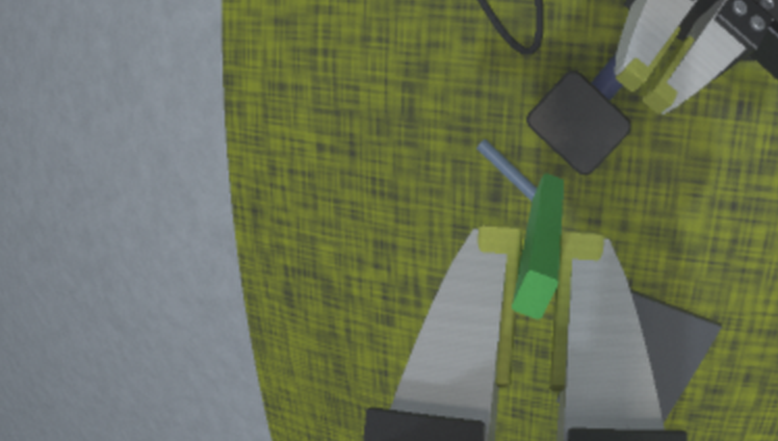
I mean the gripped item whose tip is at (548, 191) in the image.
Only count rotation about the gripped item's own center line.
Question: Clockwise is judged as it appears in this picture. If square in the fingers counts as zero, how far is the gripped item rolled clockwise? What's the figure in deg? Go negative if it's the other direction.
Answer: 18
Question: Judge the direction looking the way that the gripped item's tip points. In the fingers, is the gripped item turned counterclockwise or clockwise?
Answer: clockwise
